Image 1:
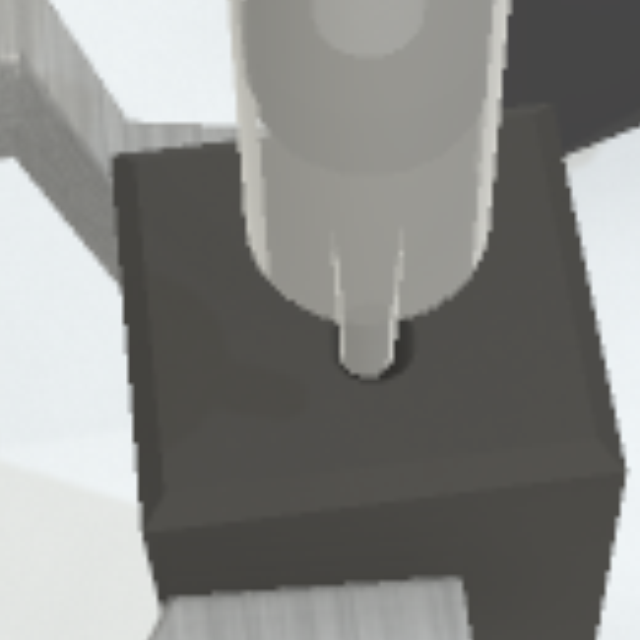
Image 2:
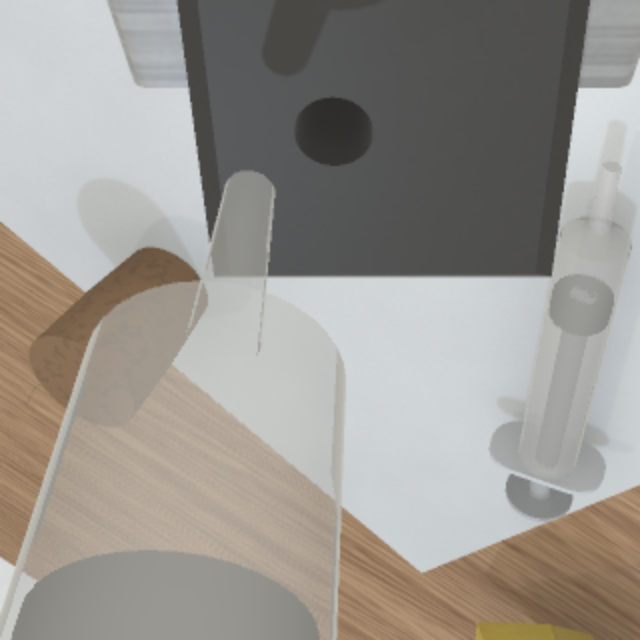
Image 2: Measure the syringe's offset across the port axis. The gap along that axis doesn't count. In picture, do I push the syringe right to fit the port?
Yes

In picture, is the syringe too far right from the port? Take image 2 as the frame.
No
